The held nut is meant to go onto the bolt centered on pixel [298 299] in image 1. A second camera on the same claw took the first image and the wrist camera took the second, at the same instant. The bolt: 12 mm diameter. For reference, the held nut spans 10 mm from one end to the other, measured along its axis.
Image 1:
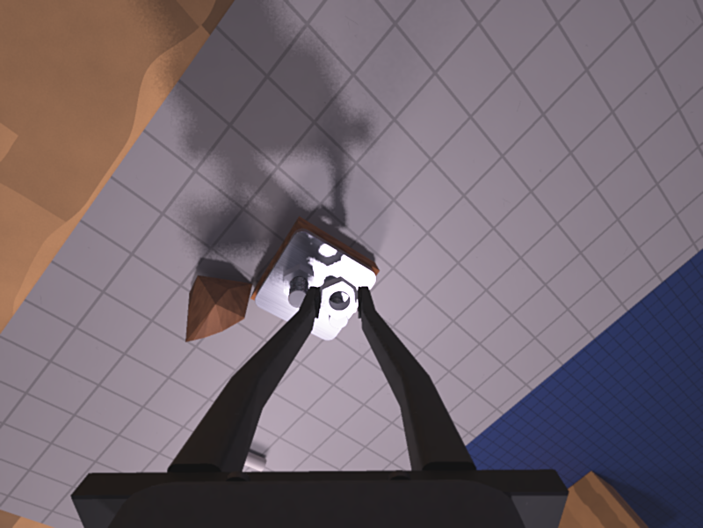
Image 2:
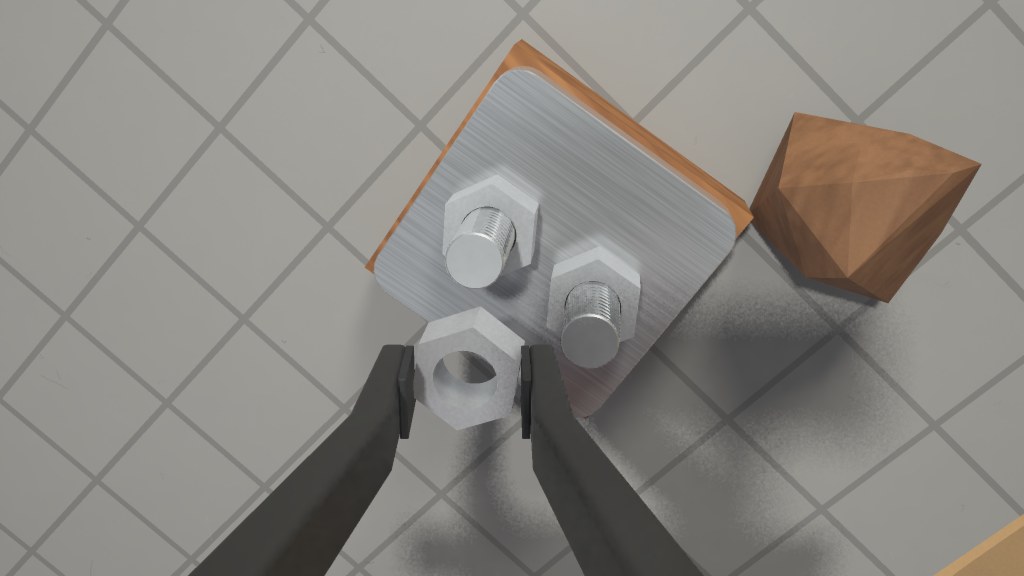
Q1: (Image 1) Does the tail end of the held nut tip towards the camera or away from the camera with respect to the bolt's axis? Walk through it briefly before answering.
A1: Leading end at (338, 293)
10 mm back along its center line: (339, 300)
If it were straight, that would be at (339, 301)
The difference has a component of 0.9 px towards the camera
At about 1.65 px/mm, that's 0.9 / 1.65 = 0.5 mm
Its tail end leans asin(0.5 / 10) = 3° that way, so its leading end points away from the camera
Answer: Towards
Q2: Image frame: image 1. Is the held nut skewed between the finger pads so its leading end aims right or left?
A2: Left
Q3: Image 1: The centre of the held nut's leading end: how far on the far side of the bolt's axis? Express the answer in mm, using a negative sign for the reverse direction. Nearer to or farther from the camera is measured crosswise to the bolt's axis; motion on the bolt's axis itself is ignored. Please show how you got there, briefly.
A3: Image 1: leading end at (338, 293), bolt at (298, 299)
Image 2: leading end at (472, 356), bolt at (589, 342)
Let g be the gap along the axis, d the offset away from image 1's camera, and s the offset to the right in image 1
s ≈ 22.9 mm
In image 1 it looks -4.5 mm out along the axis: 0.45 g + 0.89 d - 0.12 s = -4.5
In image 2 it looks 4.8 mm out along the axis: 0.38 g - 0.92 d + 0.05 s = 4.8
Solving: g = 2.2 mm, d = -3.1 mm
Answer: -3.1
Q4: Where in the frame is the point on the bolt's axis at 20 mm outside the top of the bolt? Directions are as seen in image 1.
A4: (296, 316)
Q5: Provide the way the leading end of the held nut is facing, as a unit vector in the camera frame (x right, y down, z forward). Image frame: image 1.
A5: [-0.11, -0.30, 0.95]
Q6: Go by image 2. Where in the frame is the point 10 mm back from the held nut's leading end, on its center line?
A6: (465, 379)
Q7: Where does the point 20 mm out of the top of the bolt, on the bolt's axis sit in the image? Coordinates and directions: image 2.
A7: (586, 385)
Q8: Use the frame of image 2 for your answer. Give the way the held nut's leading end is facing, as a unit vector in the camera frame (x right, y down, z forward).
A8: [0.11, -0.37, 0.92]
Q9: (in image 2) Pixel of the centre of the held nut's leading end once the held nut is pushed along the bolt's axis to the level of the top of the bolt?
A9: (474, 351)
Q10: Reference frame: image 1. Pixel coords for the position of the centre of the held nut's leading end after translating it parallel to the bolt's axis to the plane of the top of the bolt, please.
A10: (337, 291)
